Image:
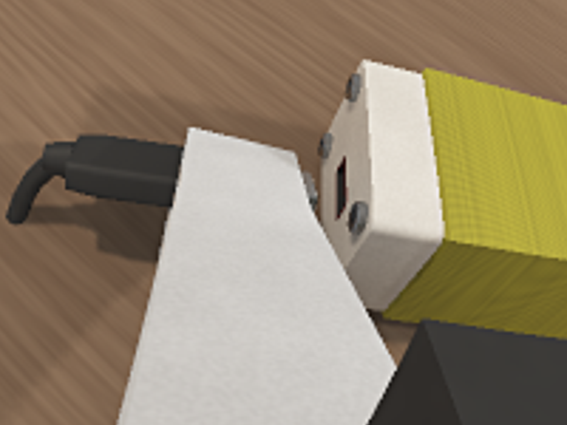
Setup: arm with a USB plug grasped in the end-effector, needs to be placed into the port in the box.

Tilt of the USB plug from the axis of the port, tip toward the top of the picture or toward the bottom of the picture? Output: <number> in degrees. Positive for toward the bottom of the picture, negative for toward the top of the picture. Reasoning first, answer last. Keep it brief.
Tip at x=312, y=193
50 mm back along its center line: x=79, y=161
If it were straight, that would be at x=83, y=143
The difference has a component of 18.5 px toward the bottom of the picture
At about 4.74 px/mm, that's 18.5 / 4.74 = 3.9 mm
Its back end leans asin(3.9 / 50) = 4° that way, so its tip points toward the top of the picture
Answer: -4
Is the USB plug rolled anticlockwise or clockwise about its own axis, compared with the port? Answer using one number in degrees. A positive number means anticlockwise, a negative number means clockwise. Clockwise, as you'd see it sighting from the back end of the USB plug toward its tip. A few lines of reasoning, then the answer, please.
Across its tip, its midline runs from x=309, y=202 to x=314, y=183
Matched to the port, that would run from x=309, y=199 to x=314, y=186
So it's rolled about 26° anticlockwise
Answer: 26
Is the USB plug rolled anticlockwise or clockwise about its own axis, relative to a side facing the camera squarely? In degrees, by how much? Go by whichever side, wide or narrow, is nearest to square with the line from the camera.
Clockwise, 26 degrees
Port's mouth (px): x=341, y=187
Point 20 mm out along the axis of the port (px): x=252, y=169
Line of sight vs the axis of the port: 75 degrees
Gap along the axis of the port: 6.4 mm
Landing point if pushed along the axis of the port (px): x=340, y=198
